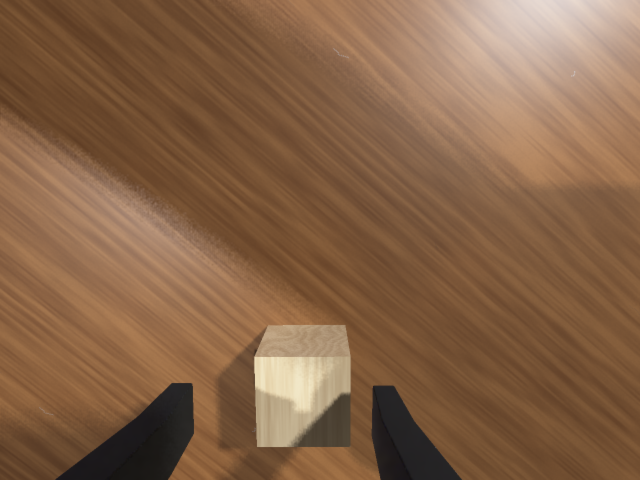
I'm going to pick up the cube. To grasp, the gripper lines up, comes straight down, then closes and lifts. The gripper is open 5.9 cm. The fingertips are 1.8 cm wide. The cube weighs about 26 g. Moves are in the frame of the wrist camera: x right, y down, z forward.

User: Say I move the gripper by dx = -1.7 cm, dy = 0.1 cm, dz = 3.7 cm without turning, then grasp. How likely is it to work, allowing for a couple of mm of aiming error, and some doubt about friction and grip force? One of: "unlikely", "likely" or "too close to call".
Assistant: unlikely
